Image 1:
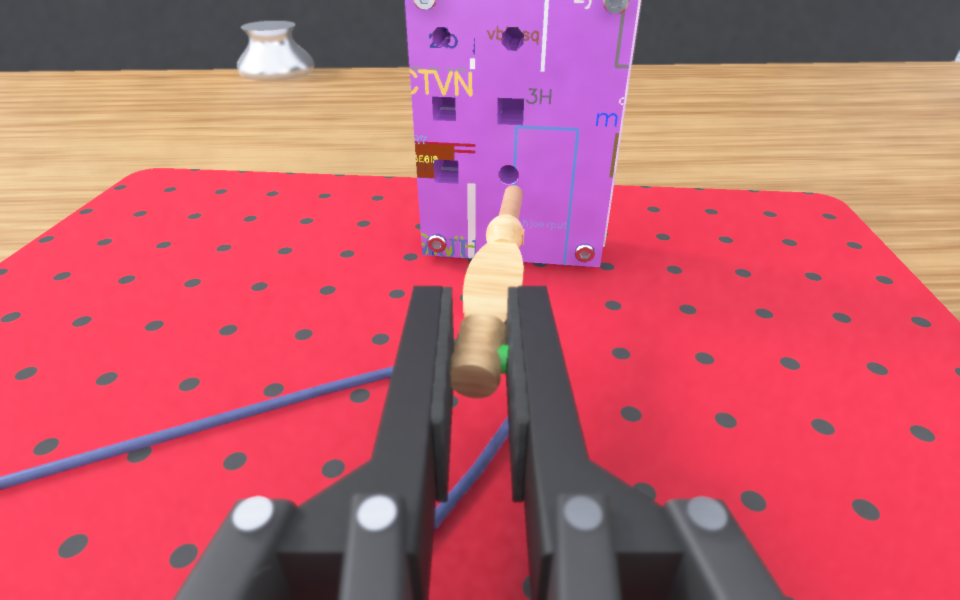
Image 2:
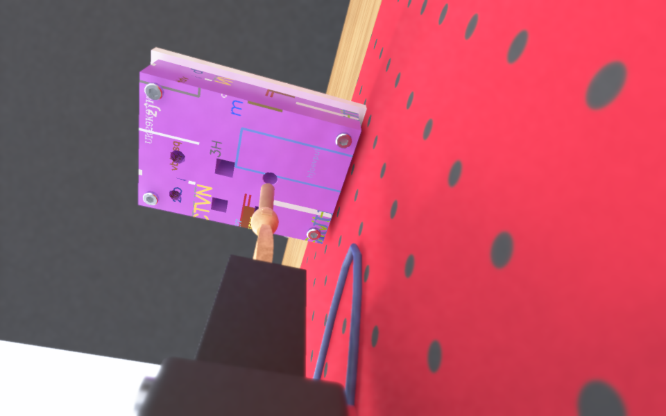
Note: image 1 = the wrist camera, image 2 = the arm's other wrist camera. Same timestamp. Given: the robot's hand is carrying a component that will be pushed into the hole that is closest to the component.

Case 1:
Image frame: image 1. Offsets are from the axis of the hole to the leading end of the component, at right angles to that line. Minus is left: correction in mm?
-2.6 mm

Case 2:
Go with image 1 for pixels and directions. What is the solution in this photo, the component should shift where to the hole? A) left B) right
A

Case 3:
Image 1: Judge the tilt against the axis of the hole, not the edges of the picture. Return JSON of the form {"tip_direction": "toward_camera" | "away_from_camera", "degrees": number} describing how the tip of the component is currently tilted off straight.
{"tip_direction": "toward_camera", "degrees": 5.3}

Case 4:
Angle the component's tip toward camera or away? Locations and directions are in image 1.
away

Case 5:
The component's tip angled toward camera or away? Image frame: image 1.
toward
